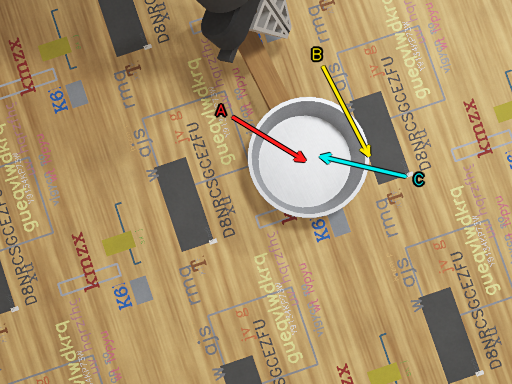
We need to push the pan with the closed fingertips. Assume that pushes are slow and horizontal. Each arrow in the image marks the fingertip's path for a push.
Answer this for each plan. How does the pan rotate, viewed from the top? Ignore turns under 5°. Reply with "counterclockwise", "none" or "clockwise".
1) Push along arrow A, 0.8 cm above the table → counterclockwise
